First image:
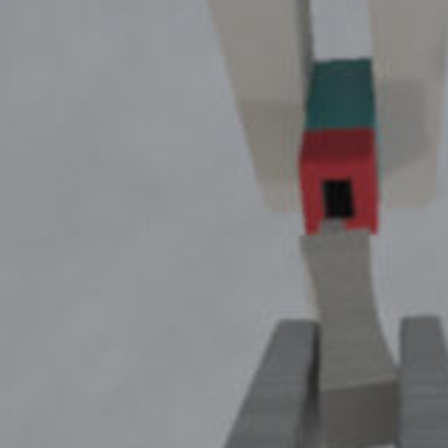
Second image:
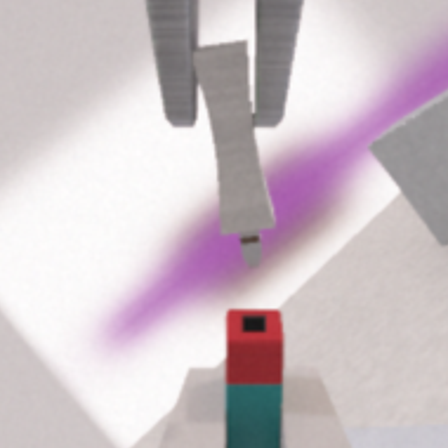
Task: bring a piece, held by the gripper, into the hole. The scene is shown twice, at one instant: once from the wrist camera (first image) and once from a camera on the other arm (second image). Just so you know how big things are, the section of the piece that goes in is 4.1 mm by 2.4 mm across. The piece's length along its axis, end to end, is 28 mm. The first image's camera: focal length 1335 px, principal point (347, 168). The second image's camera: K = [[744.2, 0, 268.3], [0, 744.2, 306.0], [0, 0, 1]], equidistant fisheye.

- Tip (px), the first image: (331, 228)
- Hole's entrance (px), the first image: (338, 199)
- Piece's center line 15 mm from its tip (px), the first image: (347, 322)
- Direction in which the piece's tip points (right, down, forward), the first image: [-0.10, -0.50, 0.86]
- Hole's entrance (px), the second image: (254, 323)
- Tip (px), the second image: (254, 264)
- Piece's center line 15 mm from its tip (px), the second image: (236, 149)
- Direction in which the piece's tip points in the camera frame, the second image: [0.14, 0.89, 0.44]
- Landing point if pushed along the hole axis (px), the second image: (253, 333)
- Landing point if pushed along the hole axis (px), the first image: (337, 176)
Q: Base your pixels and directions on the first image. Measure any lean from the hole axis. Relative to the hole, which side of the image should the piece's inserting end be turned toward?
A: Right
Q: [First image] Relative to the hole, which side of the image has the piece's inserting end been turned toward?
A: Left
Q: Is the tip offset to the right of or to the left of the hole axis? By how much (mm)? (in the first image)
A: 0.4 mm left
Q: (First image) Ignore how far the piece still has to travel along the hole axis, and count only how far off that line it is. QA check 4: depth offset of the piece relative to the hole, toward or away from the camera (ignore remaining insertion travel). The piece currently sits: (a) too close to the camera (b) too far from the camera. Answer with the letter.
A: a
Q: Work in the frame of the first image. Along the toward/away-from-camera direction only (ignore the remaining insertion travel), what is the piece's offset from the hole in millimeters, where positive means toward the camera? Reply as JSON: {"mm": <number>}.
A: {"mm": 2.7}
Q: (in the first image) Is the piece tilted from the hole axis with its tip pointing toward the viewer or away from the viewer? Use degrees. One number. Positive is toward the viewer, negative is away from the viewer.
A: -0.9
